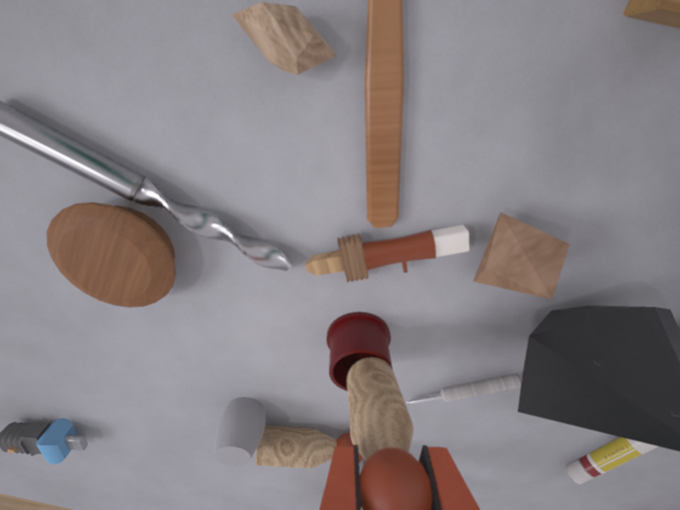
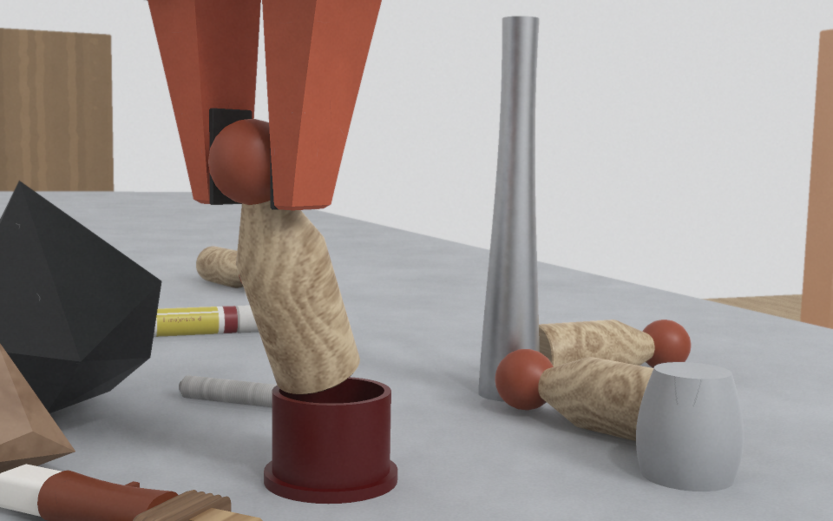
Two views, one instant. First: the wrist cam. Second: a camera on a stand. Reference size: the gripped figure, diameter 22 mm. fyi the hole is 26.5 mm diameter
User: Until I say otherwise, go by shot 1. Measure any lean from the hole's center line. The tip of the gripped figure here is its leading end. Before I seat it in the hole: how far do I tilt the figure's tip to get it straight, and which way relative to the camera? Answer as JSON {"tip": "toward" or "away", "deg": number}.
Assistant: {"tip": "toward", "deg": 23}

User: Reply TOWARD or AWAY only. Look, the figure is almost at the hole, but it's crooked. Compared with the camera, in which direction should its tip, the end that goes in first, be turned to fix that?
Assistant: TOWARD

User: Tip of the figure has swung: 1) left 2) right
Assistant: 1

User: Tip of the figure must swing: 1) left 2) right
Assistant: 2

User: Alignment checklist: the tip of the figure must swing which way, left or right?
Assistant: right

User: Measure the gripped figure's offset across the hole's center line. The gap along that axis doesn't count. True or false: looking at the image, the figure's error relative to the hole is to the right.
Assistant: True
